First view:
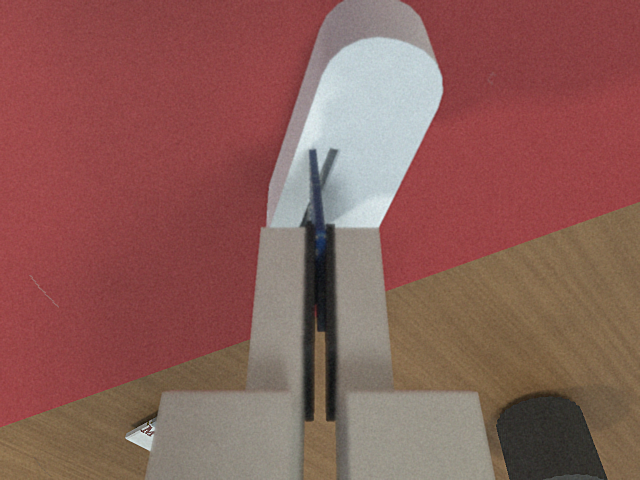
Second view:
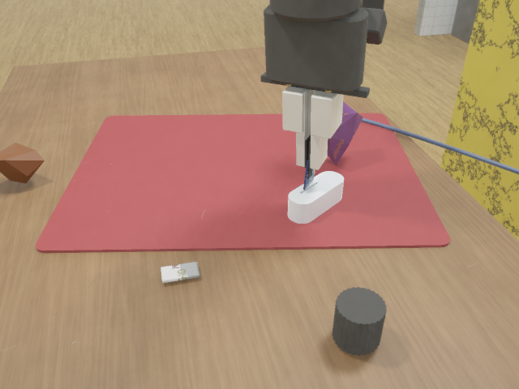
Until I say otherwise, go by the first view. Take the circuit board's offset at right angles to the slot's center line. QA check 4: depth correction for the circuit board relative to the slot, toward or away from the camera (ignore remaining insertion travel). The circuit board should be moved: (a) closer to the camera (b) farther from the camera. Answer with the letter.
b
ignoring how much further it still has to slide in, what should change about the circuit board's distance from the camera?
make it farther
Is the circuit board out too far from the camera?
No
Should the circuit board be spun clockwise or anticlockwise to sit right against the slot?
clockwise
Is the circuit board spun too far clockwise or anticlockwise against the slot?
anticlockwise
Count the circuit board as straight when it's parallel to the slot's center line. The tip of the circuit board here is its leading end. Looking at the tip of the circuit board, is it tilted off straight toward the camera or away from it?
Away
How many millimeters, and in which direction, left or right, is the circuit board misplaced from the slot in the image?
0.9 mm, left
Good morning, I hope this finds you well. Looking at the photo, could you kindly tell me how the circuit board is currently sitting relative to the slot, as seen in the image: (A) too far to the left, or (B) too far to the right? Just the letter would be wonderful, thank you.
A
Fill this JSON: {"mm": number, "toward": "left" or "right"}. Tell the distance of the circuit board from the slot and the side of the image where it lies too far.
{"mm": 0.9, "toward": "left"}
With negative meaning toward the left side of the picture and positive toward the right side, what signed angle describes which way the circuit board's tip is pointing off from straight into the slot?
-2°
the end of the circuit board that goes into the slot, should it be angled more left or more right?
right
